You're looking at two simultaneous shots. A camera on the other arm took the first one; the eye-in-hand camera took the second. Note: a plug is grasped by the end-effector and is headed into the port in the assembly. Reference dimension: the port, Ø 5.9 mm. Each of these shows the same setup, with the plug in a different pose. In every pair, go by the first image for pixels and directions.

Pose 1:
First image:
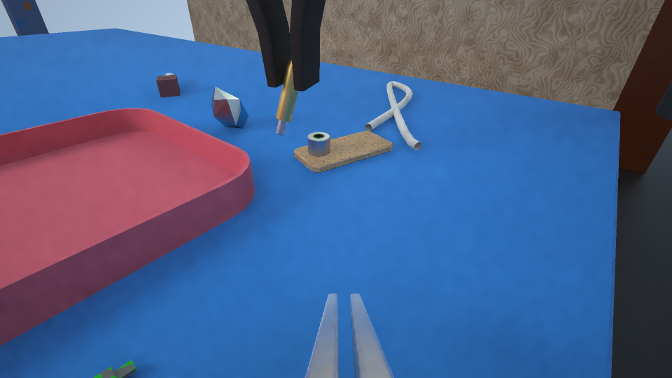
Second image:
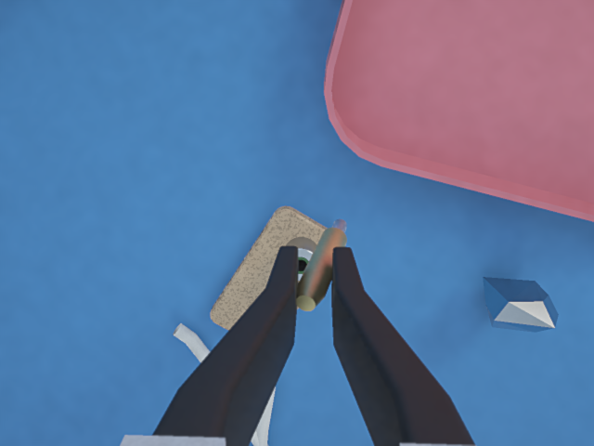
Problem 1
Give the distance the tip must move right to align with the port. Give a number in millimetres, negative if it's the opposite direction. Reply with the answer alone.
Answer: 25.9
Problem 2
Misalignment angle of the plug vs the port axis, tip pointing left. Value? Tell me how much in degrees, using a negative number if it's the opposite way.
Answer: 17
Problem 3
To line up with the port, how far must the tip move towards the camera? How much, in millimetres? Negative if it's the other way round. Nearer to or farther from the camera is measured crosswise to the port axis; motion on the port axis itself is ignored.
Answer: -11.3
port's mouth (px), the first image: (318, 136)
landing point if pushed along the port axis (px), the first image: (280, 144)

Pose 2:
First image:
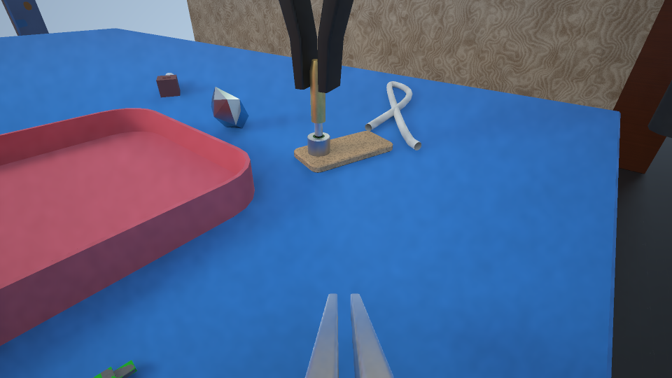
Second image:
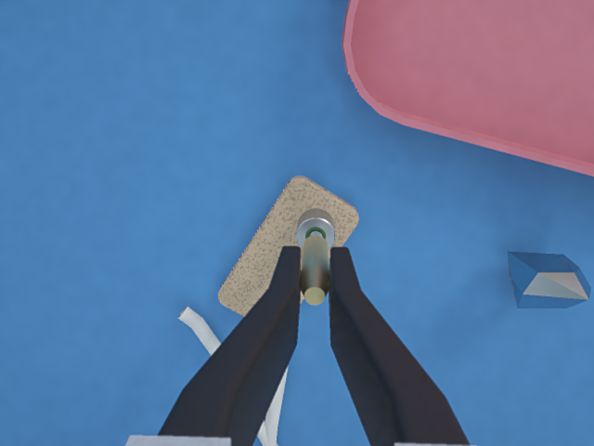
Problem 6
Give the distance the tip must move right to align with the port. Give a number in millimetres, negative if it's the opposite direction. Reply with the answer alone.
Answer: 0.0
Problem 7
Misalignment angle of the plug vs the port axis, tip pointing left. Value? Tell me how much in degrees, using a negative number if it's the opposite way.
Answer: 0
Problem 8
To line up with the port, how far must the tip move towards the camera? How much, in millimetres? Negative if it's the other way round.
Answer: 0.0
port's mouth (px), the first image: (318, 136)
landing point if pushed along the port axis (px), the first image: (318, 136)

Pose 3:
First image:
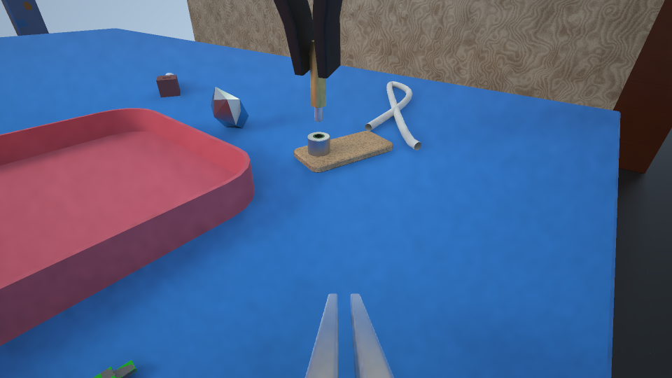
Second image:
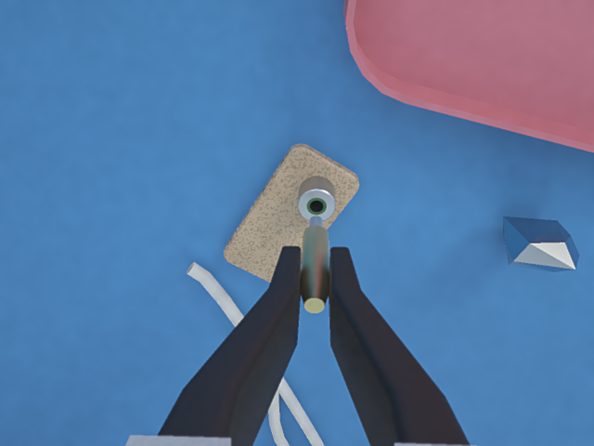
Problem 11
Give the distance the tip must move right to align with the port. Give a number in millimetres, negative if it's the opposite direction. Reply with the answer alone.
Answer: -0.1
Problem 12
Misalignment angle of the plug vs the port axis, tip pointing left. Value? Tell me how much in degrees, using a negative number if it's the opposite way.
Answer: 0
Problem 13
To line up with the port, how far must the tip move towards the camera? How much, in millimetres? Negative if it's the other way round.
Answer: -0.1
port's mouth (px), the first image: (318, 136)
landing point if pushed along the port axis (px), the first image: (318, 136)

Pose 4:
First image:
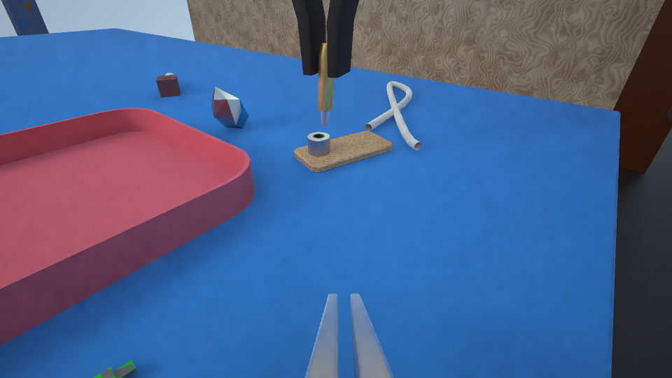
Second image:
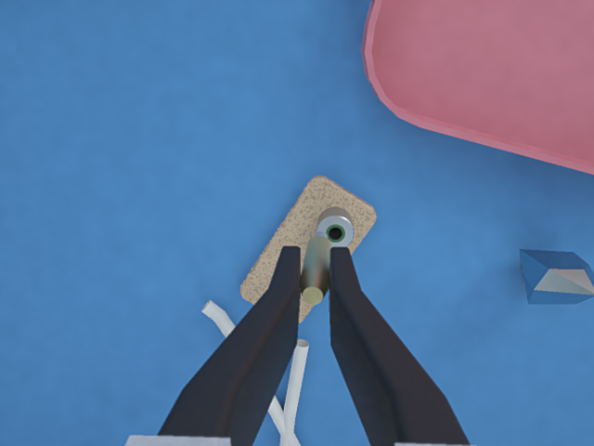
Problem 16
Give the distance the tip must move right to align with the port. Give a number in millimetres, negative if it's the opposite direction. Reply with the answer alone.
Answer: -4.3
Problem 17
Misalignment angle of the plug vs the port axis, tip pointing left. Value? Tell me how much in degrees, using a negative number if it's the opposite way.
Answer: 2
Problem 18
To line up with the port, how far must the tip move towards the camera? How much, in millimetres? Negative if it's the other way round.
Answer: -4.9
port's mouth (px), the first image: (318, 136)
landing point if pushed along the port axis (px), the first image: (325, 138)

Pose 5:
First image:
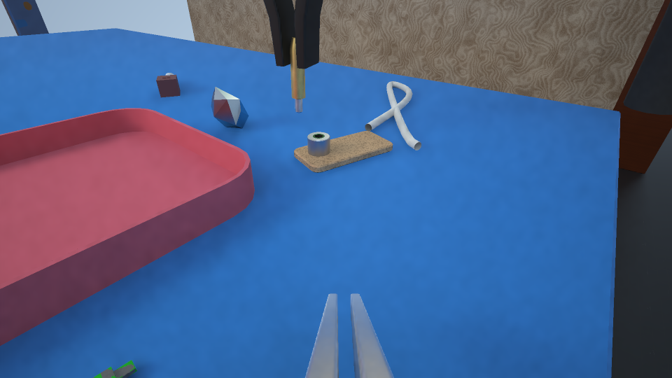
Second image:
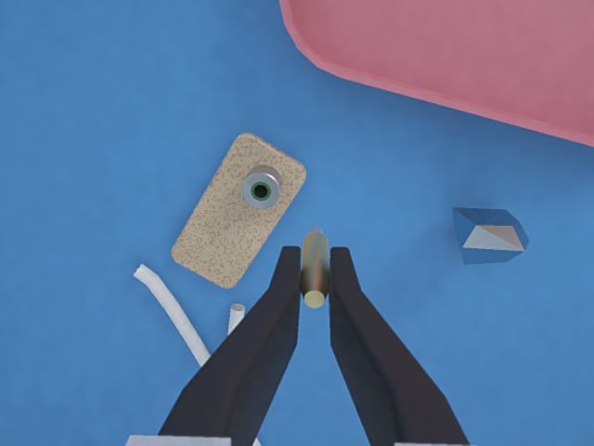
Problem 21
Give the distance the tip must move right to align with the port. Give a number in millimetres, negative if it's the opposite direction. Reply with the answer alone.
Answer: 13.4
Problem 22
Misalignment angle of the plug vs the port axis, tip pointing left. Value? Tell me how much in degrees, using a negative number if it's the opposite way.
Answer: 1
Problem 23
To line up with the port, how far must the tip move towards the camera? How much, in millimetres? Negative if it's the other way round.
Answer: 23.1
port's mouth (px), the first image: (318, 136)
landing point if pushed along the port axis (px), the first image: (299, 124)
